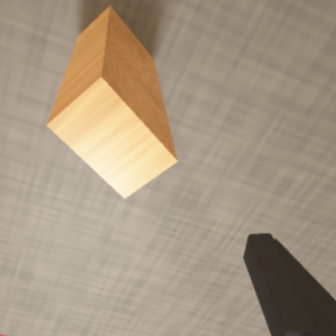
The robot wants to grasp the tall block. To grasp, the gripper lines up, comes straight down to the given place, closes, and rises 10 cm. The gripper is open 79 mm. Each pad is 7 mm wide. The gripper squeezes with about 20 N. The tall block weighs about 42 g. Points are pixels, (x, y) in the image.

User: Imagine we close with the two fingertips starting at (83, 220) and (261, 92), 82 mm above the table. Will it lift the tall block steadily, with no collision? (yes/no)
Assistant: no
